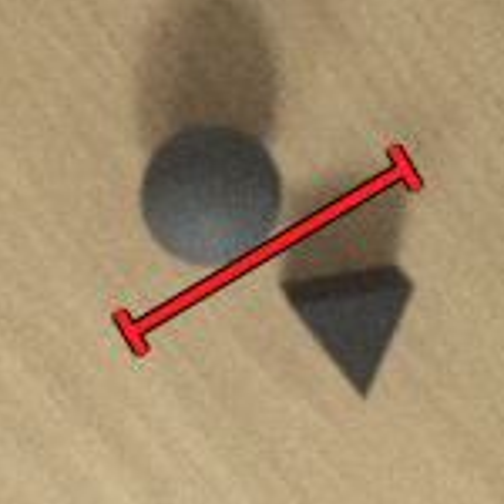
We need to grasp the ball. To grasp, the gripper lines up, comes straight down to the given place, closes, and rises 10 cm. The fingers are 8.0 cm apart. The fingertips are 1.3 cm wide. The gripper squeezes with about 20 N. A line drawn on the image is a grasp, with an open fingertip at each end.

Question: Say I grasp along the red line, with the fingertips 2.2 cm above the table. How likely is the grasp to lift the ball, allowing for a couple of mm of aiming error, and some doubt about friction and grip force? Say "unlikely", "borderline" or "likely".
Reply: unlikely
